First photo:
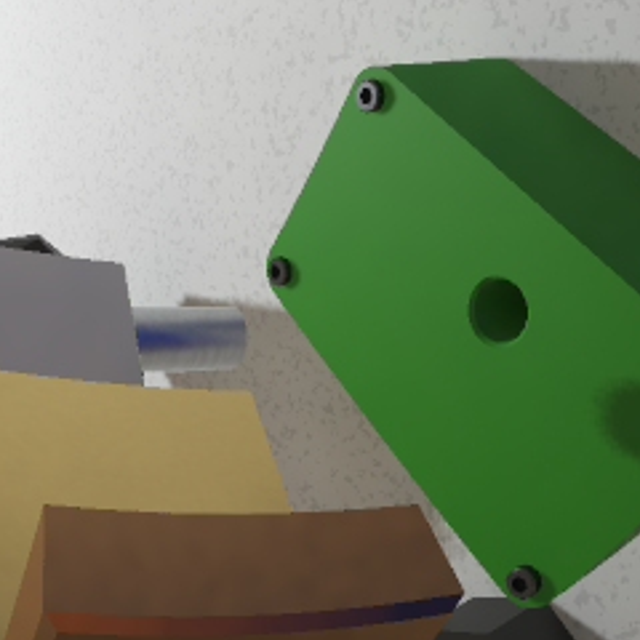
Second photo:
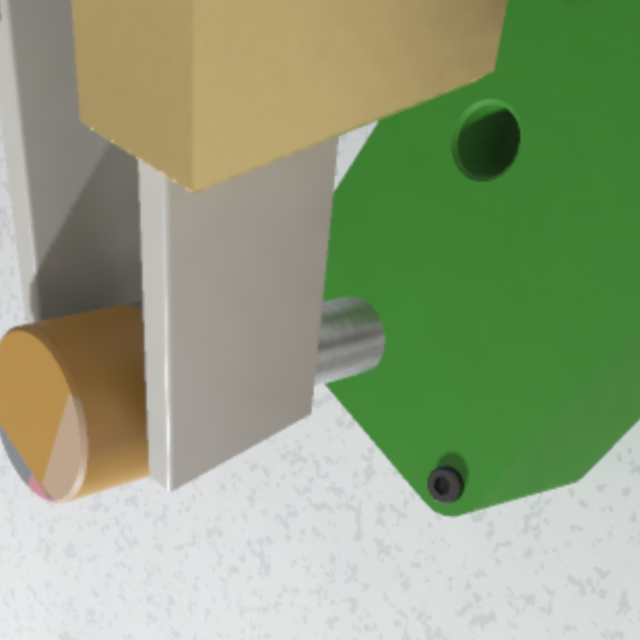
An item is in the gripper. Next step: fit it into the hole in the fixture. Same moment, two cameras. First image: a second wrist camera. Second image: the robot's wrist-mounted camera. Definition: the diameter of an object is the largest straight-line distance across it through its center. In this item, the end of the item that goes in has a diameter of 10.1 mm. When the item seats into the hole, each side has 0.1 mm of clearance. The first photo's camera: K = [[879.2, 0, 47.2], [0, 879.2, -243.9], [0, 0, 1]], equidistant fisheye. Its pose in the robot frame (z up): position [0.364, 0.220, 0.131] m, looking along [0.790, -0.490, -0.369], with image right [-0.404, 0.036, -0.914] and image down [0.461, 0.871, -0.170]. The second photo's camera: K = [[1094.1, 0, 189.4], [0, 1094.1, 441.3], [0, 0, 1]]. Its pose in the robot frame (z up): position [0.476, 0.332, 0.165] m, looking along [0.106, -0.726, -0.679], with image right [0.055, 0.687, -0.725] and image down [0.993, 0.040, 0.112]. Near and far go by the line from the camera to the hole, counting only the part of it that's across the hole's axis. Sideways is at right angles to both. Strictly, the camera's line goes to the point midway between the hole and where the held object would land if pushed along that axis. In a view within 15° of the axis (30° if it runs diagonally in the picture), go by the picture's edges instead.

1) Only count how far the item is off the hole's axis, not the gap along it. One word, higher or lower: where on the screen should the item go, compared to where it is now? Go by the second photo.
higher
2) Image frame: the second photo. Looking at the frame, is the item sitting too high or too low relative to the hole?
Too low
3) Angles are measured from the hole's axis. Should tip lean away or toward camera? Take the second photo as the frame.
away
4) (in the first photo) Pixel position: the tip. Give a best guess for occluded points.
[230, 337]
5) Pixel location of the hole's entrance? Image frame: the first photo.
[497, 312]
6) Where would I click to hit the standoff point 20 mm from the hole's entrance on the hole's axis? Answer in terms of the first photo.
[405, 344]
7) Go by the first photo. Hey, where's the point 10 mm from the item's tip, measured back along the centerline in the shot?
[169, 339]
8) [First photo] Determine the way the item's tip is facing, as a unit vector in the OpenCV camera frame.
[0.96, 0.21, 0.20]
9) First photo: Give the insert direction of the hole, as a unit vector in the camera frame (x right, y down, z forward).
[0.91, 0.17, 0.37]
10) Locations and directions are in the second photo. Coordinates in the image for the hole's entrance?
[485, 140]
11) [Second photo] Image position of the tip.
[355, 334]
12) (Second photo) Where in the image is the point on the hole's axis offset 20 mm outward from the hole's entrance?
[404, 129]
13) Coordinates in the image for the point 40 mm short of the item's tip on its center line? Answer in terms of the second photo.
[99, 399]
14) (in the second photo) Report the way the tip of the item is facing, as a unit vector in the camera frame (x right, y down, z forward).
[0.79, -0.24, 0.57]
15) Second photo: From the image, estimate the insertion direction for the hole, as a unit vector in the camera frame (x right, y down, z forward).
[0.73, -0.11, 0.68]
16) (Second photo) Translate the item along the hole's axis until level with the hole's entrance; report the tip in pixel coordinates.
[480, 325]
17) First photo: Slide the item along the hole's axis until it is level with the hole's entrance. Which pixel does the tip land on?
[374, 304]
